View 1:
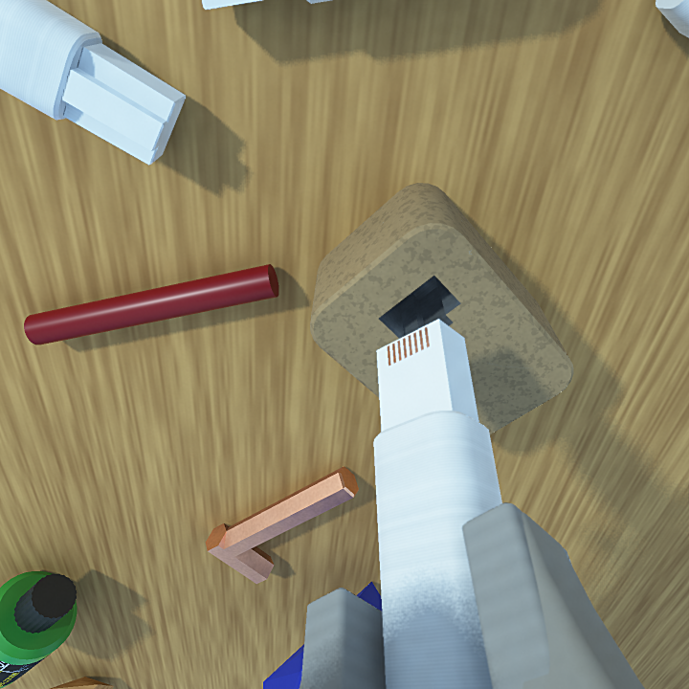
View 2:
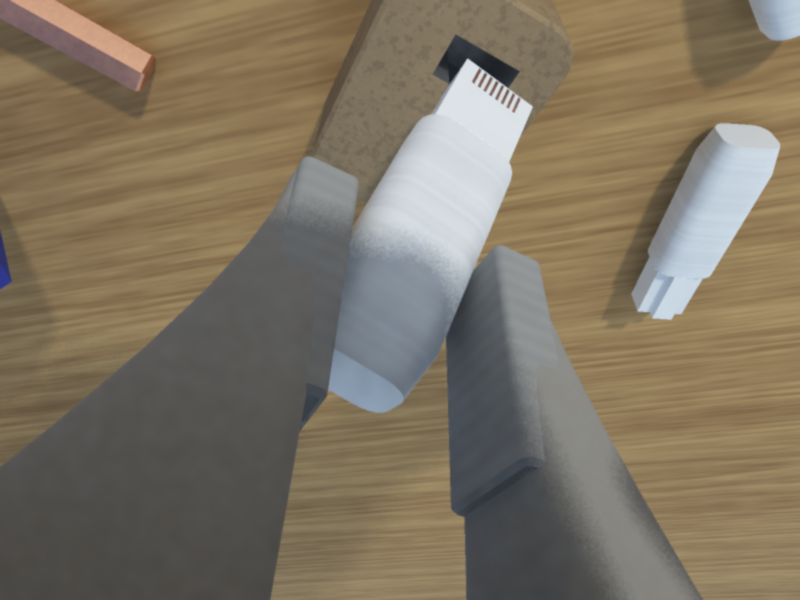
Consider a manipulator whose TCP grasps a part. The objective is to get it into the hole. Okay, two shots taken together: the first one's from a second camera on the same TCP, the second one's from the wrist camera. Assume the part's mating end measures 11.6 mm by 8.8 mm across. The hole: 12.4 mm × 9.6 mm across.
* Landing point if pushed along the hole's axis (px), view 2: (483, 63)
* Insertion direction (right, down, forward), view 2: [0.03, -0.71, 0.70]
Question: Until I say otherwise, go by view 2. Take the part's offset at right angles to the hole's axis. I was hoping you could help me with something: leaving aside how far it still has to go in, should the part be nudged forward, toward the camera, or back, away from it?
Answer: back
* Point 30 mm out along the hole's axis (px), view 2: (489, 174)
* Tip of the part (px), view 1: (419, 342)
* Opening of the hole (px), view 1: (419, 311)
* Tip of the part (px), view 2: (488, 97)
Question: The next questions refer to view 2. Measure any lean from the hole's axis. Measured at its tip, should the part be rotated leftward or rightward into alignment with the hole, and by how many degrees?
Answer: Leftward, 22°
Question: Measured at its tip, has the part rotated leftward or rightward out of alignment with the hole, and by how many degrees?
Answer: Rightward, 22°
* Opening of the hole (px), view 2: (475, 73)
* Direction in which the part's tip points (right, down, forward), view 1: [-0.02, -0.83, 0.56]
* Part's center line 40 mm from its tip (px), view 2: (384, 303)
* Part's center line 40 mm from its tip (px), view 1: (454, 645)
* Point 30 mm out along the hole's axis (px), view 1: (442, 433)
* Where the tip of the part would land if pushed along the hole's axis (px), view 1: (412, 303)
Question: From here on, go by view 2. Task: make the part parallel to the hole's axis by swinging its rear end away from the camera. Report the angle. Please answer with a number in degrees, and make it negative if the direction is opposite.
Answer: -4
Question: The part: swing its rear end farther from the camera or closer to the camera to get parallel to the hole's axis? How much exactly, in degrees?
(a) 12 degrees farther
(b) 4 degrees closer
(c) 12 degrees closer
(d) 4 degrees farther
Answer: b
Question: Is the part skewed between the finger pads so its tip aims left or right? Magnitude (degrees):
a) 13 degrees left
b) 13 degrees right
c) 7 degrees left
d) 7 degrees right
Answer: b
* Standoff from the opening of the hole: 12.0 mm
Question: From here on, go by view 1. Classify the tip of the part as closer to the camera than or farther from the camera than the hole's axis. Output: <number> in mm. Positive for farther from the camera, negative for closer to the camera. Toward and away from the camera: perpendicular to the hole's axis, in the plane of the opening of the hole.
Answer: -1.7
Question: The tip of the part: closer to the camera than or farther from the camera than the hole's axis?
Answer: Closer
